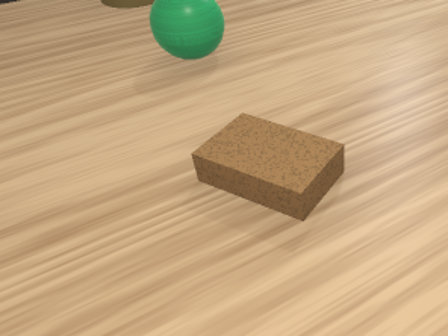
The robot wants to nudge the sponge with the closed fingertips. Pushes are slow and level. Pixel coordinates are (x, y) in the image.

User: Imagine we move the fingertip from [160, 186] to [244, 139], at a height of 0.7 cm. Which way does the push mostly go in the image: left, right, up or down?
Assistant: right

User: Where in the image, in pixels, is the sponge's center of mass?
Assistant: [270, 162]

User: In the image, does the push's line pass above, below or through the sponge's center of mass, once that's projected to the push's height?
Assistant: Above it

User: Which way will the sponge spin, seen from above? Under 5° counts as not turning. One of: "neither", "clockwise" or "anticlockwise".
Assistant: clockwise
